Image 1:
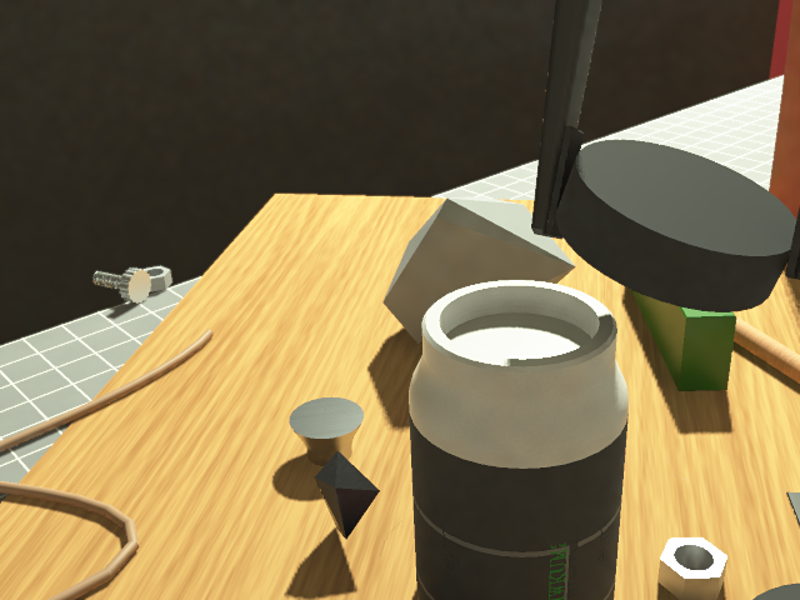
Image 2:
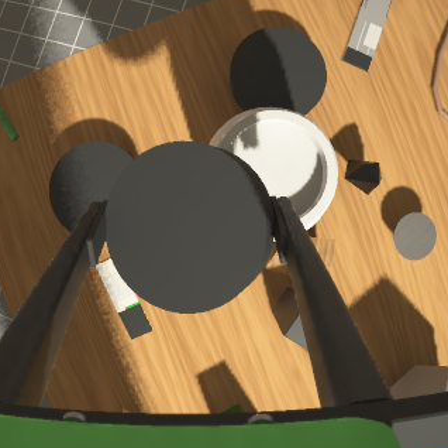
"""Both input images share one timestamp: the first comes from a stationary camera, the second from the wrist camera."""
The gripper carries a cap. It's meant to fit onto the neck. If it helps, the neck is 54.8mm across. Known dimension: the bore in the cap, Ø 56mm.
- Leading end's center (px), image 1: [662, 247]
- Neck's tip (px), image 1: [518, 319]
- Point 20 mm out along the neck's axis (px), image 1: [519, 254]
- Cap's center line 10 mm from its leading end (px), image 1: [676, 215]
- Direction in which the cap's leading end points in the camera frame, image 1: [-0.22, 0.81, 0.55]
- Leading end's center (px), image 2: [196, 224]
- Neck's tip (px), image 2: [276, 171]
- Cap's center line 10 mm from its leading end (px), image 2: [187, 226]
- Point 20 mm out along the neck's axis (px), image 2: [282, 168]
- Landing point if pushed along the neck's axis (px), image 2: [198, 221]
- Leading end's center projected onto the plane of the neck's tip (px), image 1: [656, 313]
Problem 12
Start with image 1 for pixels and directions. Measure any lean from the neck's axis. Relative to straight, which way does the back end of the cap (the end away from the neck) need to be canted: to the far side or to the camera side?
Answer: Far side
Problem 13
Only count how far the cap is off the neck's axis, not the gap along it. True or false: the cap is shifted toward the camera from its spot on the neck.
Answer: False
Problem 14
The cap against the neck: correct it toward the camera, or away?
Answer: toward the camera
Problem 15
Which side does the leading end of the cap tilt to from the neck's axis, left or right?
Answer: Left
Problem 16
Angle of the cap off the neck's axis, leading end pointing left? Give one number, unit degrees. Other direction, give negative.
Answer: 16
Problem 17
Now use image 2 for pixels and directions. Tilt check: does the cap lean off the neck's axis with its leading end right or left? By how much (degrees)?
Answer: 17 degrees right
